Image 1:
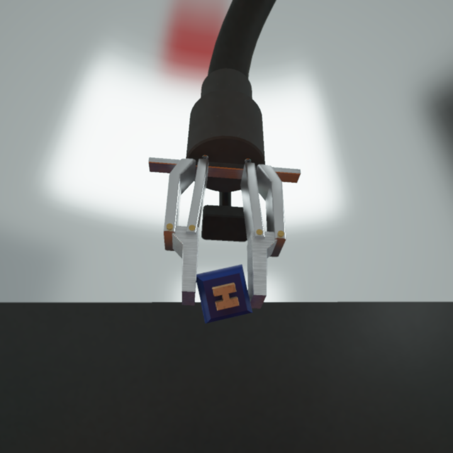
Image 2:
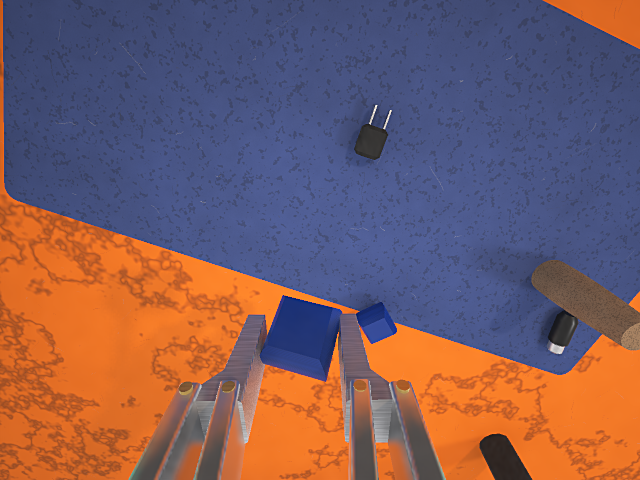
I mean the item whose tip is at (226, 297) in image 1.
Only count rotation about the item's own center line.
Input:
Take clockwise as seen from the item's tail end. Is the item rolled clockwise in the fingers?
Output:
yes
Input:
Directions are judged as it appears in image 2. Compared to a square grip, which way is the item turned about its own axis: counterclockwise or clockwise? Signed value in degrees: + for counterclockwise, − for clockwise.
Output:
-16
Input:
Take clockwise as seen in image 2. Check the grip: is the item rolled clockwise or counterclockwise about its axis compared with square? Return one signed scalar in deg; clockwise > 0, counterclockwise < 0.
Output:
+16
